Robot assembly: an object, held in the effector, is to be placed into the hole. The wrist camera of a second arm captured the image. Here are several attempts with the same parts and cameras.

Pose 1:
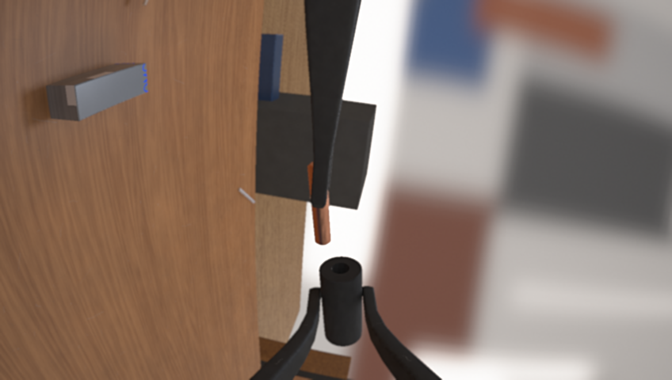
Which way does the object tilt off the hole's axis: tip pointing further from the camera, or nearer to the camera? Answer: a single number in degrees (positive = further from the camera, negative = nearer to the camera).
0.0
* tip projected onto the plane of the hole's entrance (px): x=324, y=262
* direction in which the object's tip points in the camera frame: [0.05, 0.90, 0.44]
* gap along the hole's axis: 9.8 mm

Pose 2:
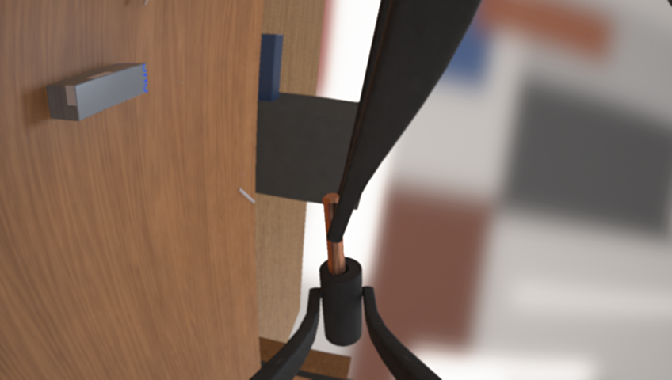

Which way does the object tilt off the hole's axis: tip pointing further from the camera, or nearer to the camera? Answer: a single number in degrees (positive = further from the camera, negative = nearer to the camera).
0.5
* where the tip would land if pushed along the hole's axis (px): x=336, y=271
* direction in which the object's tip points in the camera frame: [0.05, 0.89, 0.45]
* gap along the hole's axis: 0.2 mm

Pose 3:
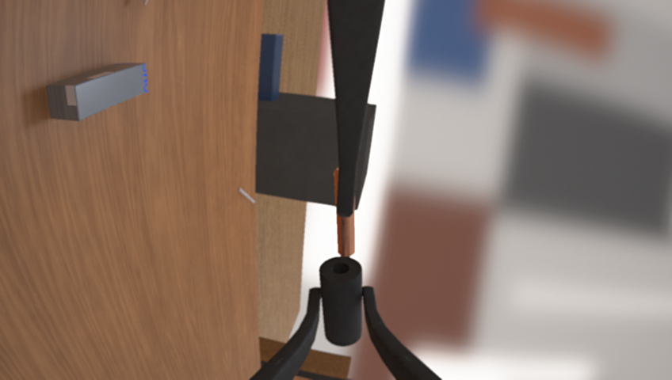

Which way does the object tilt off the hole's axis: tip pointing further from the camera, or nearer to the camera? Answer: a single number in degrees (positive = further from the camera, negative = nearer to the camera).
-2.1
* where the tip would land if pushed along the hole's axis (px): x=347, y=276
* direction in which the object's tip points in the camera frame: [0.04, 0.91, 0.41]
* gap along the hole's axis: 10.9 mm

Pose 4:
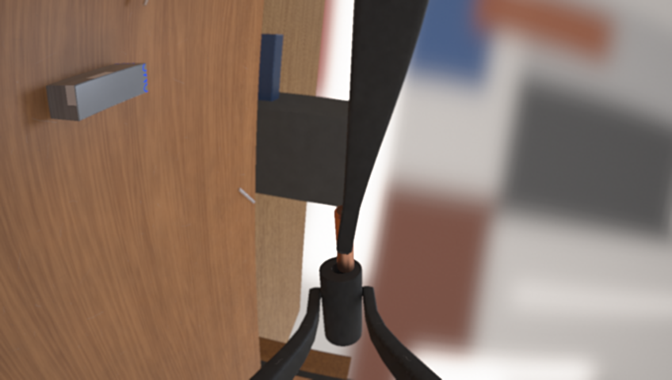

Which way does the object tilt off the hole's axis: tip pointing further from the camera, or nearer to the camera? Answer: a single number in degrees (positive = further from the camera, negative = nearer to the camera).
17.8
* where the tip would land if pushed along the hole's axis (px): x=345, y=268
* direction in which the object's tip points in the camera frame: [0.04, 0.72, 0.69]
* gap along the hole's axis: 0.9 mm

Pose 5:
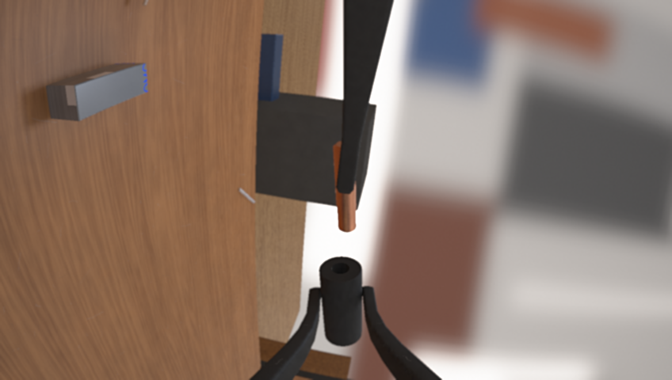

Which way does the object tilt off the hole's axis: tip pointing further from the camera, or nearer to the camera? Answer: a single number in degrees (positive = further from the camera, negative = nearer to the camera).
6.1
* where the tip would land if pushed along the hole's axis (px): x=348, y=273
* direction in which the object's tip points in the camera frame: [0.05, 0.84, 0.53]
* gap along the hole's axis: 20.4 mm

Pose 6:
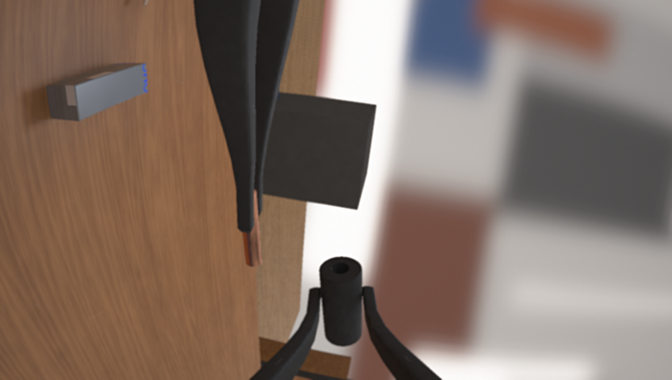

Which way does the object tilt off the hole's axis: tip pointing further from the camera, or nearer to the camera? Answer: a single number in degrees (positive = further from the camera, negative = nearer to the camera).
-0.6
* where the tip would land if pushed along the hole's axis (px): x=254, y=267
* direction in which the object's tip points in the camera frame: [-0.04, 0.91, 0.42]
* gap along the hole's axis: 2.1 mm

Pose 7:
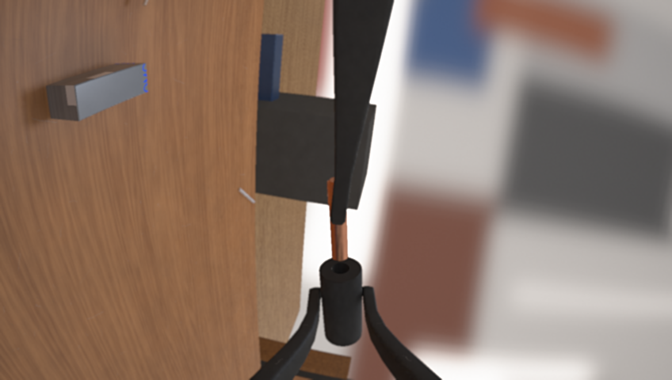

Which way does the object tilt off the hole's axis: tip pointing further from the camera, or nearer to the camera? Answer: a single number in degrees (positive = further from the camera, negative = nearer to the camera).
0.0
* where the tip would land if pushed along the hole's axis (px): x=340, y=268
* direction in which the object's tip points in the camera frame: [0.04, 0.90, 0.44]
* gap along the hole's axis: 5.3 mm

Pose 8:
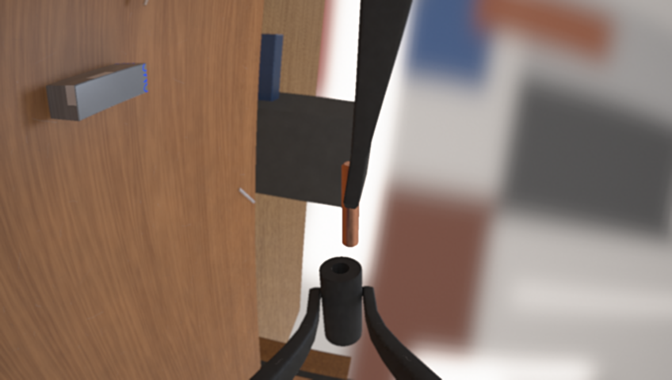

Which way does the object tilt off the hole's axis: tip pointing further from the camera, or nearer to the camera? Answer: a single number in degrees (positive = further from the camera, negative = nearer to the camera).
-1.2
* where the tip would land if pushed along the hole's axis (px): x=350, y=264
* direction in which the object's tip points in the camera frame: [0.01, 0.91, 0.42]
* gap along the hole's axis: 9.9 mm
